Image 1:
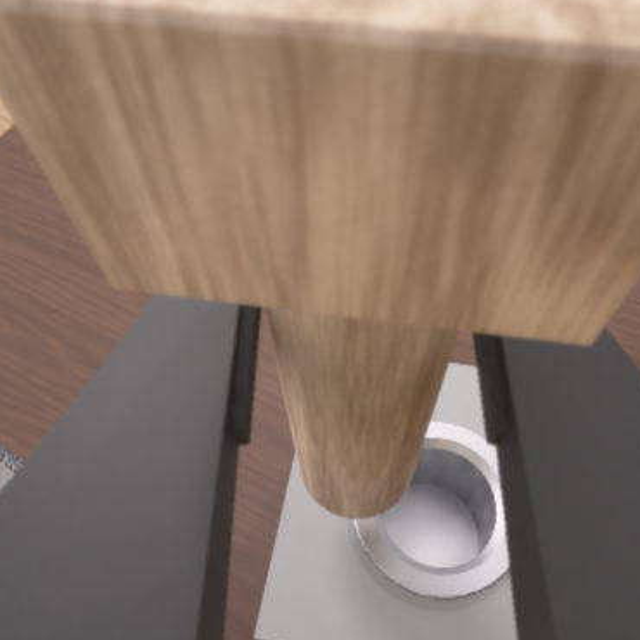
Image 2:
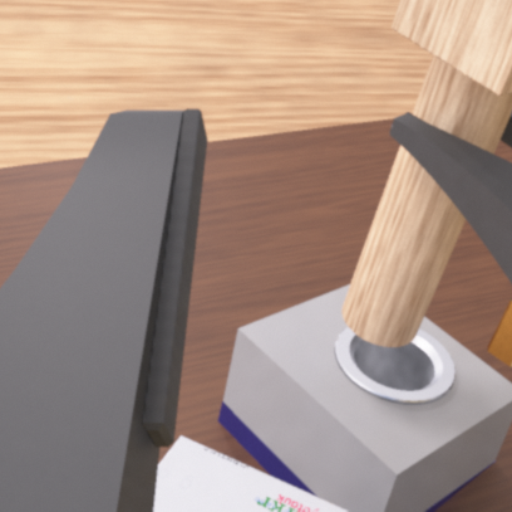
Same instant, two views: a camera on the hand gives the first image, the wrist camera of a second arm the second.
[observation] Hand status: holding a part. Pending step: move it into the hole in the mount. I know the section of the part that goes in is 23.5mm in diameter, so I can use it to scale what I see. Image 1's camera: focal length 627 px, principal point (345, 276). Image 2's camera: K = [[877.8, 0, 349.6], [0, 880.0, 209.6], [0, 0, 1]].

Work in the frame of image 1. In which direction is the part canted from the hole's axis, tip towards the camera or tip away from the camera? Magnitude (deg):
away, 4°

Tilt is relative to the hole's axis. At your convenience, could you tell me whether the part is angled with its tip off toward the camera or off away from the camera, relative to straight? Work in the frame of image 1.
Away

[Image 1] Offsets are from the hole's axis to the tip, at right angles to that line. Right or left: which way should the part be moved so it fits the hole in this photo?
right

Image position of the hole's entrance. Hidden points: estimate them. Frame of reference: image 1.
(438, 501)

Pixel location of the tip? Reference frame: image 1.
(356, 458)

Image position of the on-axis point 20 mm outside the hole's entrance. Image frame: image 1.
(450, 471)

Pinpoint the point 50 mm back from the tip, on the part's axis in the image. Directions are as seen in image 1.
(362, 346)

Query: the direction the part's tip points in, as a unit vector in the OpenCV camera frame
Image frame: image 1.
[0.00, 0.55, 0.84]

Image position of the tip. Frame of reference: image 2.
(379, 319)

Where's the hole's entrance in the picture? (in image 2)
(396, 357)

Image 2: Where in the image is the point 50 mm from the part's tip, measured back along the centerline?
(434, 180)

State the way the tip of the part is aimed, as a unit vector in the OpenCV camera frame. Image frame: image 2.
[-0.28, 0.81, 0.52]

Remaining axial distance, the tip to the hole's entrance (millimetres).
25.1 mm

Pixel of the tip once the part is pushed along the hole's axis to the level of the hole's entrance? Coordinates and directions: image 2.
(360, 382)

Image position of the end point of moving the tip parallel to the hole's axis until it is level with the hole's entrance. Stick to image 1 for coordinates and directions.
(354, 497)

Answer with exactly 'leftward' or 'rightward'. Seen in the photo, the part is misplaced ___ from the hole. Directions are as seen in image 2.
leftward

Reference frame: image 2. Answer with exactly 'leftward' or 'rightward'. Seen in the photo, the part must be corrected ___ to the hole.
rightward
